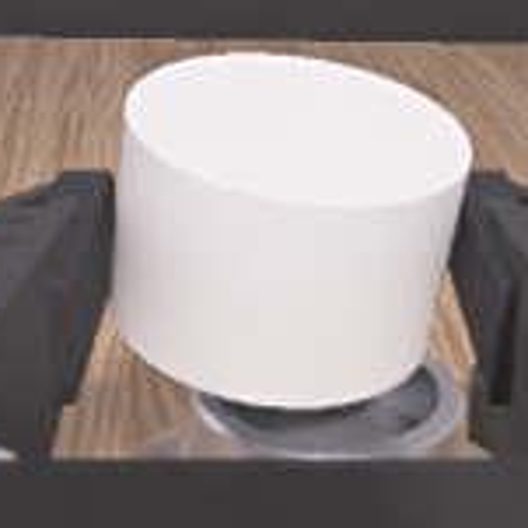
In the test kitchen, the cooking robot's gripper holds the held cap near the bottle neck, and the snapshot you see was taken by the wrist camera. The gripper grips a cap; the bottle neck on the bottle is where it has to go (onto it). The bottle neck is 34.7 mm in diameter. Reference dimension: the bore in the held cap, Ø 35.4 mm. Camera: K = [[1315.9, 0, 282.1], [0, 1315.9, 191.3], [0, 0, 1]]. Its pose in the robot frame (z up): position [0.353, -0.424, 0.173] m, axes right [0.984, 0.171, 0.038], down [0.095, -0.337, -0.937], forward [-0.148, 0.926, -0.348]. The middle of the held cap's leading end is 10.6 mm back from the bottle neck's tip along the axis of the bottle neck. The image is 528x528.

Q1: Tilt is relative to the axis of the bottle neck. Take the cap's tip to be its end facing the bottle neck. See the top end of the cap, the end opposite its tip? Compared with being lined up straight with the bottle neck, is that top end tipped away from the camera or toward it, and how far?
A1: Toward the camera, 7.1 degrees.
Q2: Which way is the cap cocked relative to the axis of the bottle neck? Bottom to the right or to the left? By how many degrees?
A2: 5.8° left
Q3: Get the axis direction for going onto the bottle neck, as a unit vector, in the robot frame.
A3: [0.00, 0.00, -1.00]
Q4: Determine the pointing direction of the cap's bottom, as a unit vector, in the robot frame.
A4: [-0.12, 0.11, -0.99]
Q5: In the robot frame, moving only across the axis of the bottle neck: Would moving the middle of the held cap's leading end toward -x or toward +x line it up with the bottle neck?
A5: +x
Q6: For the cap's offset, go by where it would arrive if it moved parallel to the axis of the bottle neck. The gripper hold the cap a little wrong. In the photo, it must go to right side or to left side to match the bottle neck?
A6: Right side
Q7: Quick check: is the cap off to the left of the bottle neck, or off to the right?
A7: It's off to the left.
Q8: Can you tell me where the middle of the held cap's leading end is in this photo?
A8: (270, 309)
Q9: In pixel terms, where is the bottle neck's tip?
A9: (327, 385)
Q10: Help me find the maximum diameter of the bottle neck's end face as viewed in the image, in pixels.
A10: 264
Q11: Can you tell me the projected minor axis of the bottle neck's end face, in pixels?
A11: 128
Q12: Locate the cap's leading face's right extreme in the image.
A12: (428, 331)
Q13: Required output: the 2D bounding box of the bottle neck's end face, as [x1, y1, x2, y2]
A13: [196, 326, 459, 455]
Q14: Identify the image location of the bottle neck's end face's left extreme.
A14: (196, 378)
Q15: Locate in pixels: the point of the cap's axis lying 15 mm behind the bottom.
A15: (286, 202)
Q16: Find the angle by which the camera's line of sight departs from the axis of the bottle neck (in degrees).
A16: 61.4
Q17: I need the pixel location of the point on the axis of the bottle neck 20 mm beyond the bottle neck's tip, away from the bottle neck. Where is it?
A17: (335, 238)
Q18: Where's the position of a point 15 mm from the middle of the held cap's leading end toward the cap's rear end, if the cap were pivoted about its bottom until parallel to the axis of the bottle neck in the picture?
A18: (274, 195)
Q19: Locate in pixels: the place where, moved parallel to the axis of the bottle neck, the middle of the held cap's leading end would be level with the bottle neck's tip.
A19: (267, 385)
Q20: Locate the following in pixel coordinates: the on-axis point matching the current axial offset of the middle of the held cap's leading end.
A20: (331, 309)
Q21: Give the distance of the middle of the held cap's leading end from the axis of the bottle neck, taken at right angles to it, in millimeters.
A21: 8
